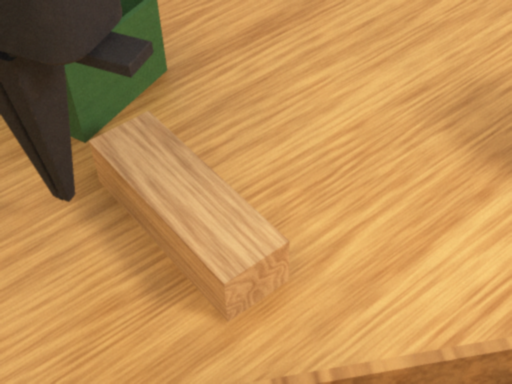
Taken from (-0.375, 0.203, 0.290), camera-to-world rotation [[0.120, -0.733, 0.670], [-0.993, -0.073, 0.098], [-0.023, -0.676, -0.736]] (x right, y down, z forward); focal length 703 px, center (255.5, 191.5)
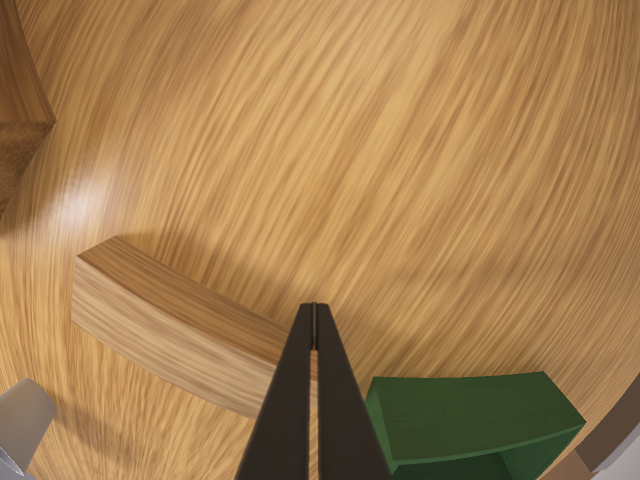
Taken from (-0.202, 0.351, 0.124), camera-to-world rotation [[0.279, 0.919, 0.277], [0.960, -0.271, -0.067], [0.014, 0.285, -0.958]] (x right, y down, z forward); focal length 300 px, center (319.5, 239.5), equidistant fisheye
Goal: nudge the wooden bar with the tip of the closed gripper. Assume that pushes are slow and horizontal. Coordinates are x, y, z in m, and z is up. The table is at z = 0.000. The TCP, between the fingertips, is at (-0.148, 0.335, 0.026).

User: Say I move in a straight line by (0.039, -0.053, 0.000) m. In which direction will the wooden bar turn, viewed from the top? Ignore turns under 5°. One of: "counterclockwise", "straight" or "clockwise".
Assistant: clockwise

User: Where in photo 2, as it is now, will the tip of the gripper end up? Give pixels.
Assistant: (231, 400)

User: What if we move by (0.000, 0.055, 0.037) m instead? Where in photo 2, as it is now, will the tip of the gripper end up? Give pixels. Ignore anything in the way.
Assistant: (506, 316)
